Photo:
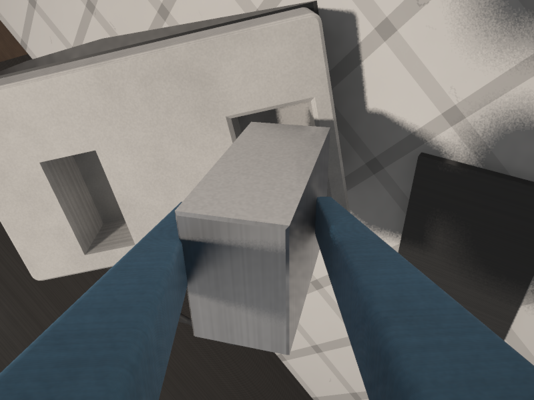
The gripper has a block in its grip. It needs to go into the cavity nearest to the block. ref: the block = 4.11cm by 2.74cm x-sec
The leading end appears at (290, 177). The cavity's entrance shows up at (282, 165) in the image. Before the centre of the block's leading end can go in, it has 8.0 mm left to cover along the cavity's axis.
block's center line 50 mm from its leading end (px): (249, 260)
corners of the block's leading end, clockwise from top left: (254, 123), (328, 128), (323, 227), (258, 218)
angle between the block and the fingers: 20 degrees
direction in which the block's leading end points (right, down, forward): [0.27, -0.49, 0.83]
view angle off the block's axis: 30 degrees
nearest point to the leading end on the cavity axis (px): (283, 173)

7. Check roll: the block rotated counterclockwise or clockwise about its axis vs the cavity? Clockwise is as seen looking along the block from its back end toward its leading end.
clockwise

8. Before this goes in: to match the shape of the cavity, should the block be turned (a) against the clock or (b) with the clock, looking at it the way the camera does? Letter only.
a

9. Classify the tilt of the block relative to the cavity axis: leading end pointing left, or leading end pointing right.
right

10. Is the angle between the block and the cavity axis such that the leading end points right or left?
right

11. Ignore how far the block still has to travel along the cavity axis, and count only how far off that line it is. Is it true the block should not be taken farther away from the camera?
Yes

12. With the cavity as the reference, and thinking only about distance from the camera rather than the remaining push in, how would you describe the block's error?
Further from the camera than the target

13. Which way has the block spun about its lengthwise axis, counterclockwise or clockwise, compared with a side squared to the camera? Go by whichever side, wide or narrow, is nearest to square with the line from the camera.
counterclockwise
